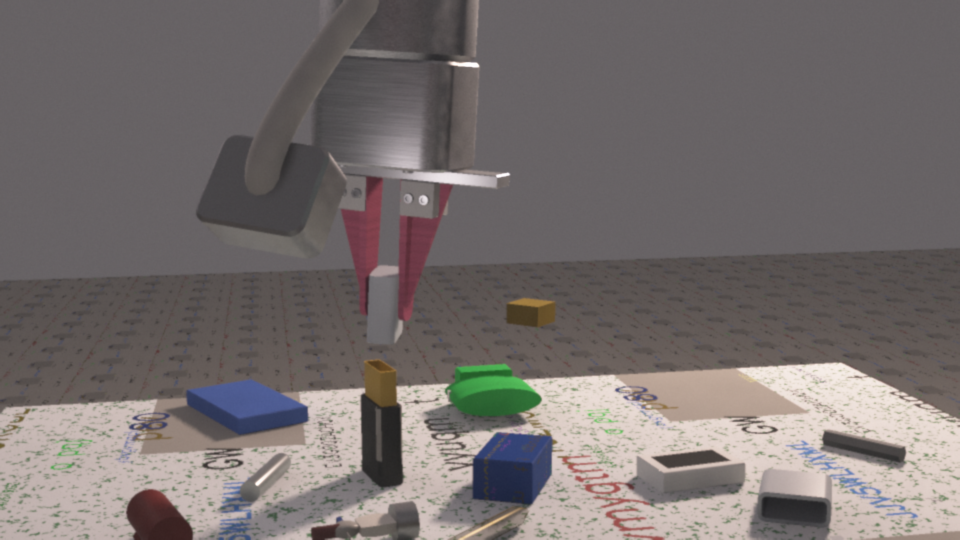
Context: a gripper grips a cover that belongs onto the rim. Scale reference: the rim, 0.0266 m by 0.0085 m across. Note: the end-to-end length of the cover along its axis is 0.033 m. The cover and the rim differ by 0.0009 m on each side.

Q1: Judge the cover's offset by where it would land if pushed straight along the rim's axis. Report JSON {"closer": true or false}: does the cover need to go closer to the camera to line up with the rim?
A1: {"closer": true}
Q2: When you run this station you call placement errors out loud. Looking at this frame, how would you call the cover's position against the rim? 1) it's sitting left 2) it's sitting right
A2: 2
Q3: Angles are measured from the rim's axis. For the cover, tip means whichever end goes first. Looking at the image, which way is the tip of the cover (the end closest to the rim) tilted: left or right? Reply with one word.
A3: left
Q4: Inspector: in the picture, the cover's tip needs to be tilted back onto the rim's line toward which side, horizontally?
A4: Right
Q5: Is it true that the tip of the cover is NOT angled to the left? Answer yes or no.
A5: no
